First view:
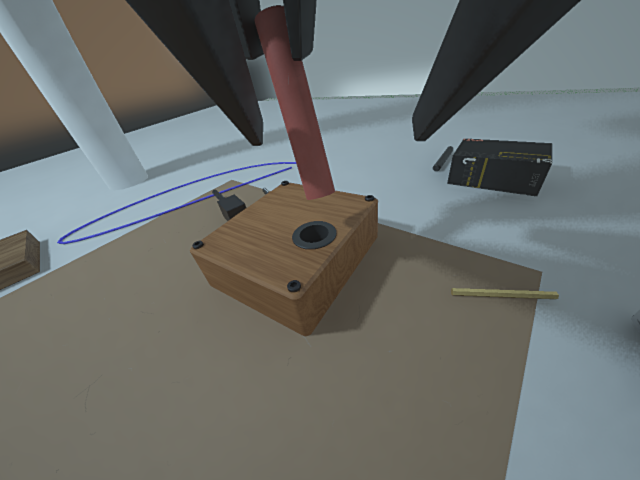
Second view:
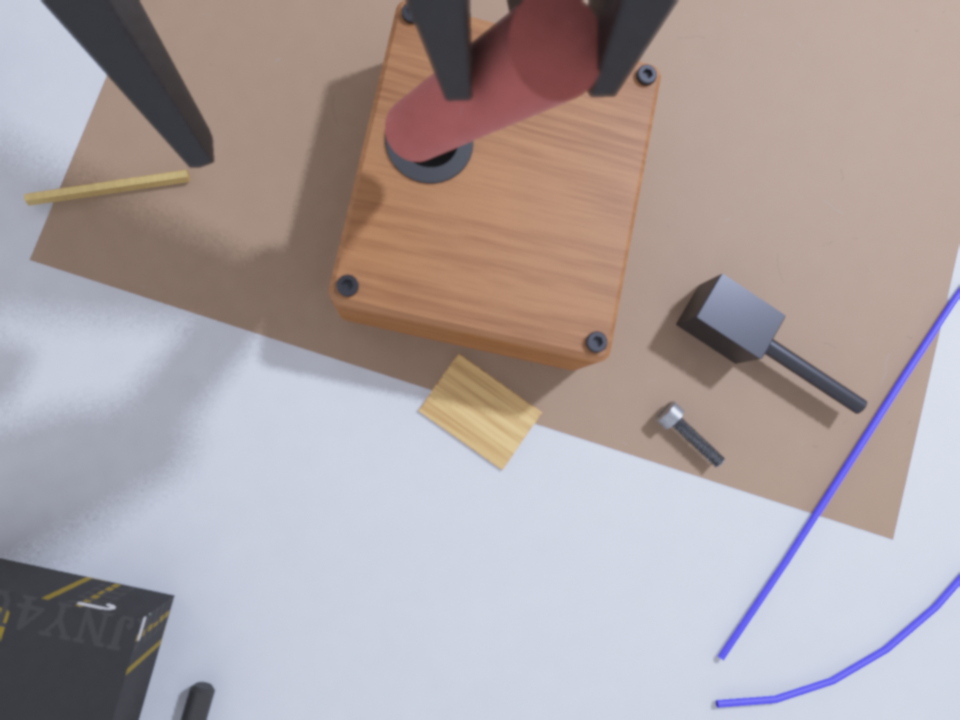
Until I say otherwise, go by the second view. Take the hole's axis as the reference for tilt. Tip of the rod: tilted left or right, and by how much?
Left by 15°
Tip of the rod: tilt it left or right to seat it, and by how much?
Right by 15°
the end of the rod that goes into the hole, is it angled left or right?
left
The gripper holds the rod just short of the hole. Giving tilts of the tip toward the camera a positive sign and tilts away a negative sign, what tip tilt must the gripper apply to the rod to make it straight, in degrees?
+14°
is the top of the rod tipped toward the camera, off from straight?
yes
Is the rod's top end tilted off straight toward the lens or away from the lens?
Toward the lens, 14 degrees.
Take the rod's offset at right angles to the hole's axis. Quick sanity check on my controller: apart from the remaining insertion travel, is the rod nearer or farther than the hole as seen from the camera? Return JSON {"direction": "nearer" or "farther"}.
{"direction": "nearer"}
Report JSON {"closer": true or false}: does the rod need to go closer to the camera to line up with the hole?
{"closer": false}
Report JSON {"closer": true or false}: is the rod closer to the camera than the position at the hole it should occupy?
{"closer": true}
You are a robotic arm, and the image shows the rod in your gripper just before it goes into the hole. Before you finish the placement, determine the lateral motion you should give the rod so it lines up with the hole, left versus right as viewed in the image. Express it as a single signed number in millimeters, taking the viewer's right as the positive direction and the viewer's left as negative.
+4.3 mm
